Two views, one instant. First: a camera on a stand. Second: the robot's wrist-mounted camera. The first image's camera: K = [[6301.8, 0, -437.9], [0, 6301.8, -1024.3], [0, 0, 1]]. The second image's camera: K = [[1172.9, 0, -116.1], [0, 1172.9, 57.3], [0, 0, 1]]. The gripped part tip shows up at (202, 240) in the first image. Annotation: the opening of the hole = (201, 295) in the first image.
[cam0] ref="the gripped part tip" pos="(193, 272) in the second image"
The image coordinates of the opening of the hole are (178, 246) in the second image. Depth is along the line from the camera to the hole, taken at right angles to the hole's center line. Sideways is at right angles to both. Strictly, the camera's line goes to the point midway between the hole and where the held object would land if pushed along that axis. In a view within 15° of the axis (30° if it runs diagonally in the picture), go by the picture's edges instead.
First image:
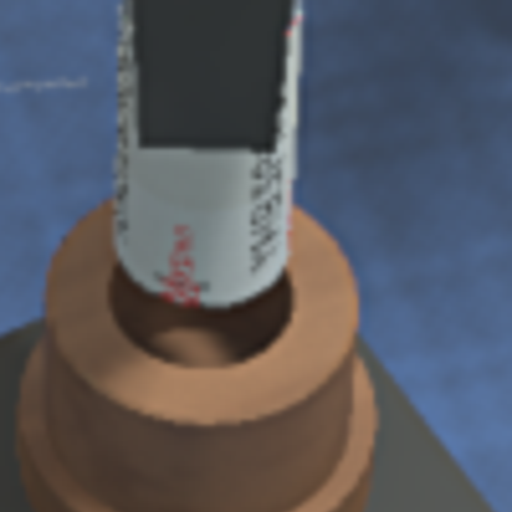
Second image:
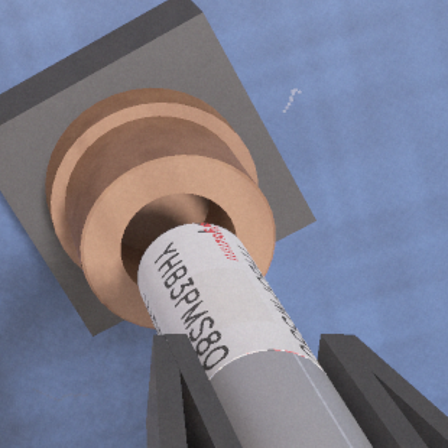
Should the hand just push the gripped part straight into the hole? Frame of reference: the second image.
Yes. It's lined up and straight, so slide it straight in.
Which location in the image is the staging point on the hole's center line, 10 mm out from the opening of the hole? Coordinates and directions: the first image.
(203, 215)
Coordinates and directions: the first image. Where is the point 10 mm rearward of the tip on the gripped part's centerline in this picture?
(205, 159)
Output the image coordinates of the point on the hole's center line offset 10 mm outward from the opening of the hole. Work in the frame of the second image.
(197, 283)
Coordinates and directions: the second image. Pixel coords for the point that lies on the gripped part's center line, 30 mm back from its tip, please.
(267, 414)
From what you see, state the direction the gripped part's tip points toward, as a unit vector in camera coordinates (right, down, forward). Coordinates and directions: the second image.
[0.00, -0.31, 0.95]
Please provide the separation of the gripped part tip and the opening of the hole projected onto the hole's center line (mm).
7.1 mm
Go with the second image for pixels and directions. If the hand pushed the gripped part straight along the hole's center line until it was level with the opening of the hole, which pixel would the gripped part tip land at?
(179, 246)
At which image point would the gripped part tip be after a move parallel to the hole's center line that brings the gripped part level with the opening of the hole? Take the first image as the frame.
(200, 297)
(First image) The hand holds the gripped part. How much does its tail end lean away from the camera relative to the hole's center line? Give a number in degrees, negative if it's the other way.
-0.1
